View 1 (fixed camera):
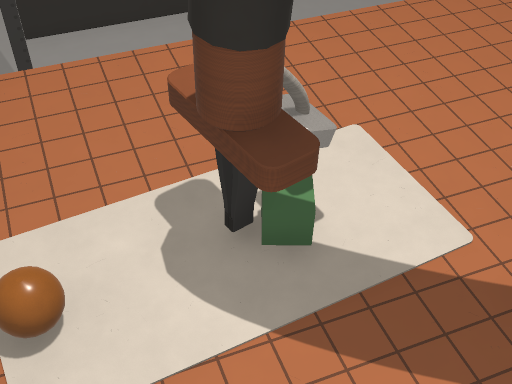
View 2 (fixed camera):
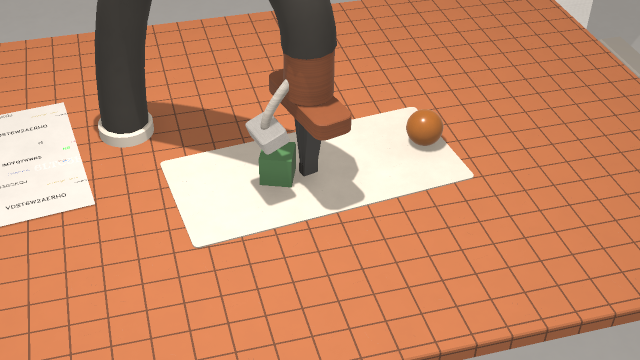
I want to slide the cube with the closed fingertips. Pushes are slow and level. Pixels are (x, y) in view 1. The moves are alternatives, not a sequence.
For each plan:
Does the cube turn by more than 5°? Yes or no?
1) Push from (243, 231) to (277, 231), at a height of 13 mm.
Yes
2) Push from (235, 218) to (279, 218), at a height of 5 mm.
Yes
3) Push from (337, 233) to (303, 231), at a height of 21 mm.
Yes
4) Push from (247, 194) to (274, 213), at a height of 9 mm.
No
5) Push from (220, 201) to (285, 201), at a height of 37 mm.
No
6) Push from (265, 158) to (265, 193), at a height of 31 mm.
Yes
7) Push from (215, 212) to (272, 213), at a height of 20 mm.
No
